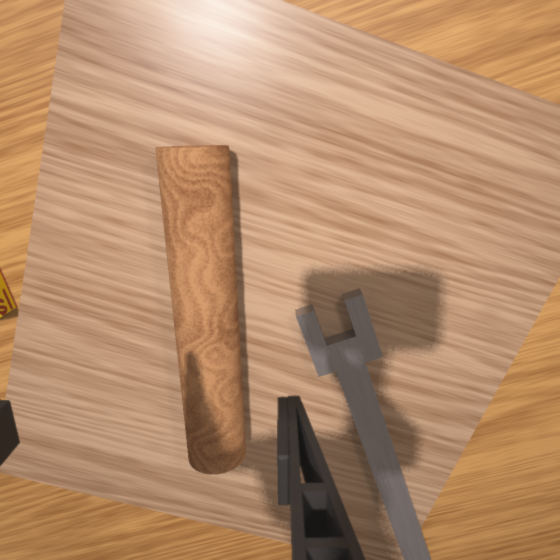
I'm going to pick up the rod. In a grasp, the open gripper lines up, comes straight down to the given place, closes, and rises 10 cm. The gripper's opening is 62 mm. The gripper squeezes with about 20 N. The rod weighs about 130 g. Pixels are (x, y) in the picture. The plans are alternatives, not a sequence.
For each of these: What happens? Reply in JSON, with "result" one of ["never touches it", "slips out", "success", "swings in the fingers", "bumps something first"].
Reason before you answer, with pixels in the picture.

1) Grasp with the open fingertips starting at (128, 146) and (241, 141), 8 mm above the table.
Way in: clear.
The fingers overlap it by 30 mm from their tips.
Width at the pads: 37 mm
Once gripped, the pads press on it head-on.
Weight: about 130 g
Center of mass: (206, 318), 97 mm horizontally from the middle of where it's gripped
The pads can hold that.
Answer: {"result": "success"}

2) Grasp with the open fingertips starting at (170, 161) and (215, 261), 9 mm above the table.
Way in: a finger hits the rod at (199, 281).
Answer: {"result": "bumps something first"}

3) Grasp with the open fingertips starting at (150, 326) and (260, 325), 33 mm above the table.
Way in: clear.
The fingers overlap it by 5 mm from their tips.
They meet a corner or a slope.
That's too steep for friction to hold.
Answer: {"result": "slips out"}
